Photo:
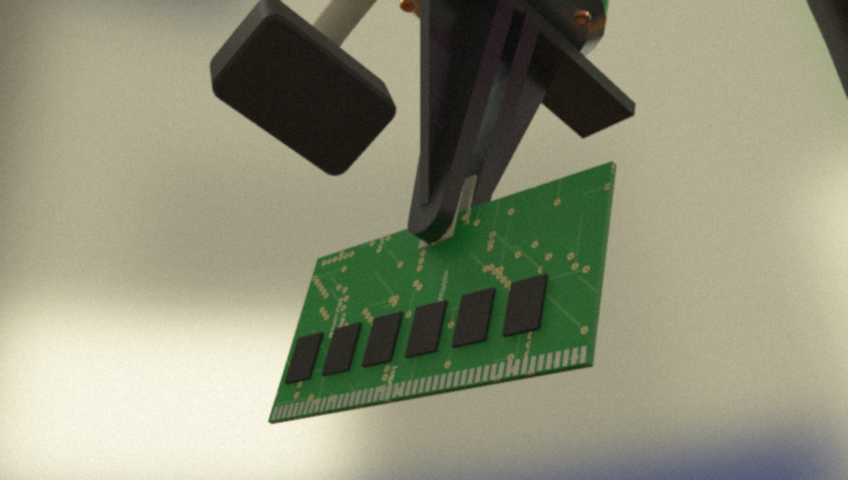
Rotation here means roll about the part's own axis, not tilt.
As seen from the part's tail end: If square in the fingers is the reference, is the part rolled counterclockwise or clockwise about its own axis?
Counterclockwise
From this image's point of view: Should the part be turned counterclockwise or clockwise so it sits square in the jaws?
Counterclockwise
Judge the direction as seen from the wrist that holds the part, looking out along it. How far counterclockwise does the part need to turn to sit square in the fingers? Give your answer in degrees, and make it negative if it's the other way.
-5.8
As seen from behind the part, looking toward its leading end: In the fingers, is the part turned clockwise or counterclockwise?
Counterclockwise
